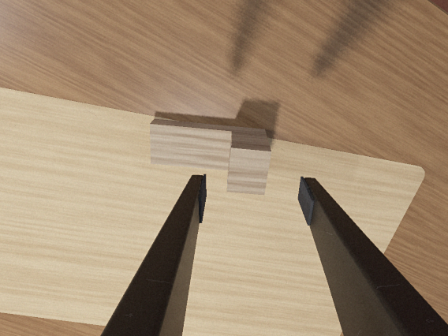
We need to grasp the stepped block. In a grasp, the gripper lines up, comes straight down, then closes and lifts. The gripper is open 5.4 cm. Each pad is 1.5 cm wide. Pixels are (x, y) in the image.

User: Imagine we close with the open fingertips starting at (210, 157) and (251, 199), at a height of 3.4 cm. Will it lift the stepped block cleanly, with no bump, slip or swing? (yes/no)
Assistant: no
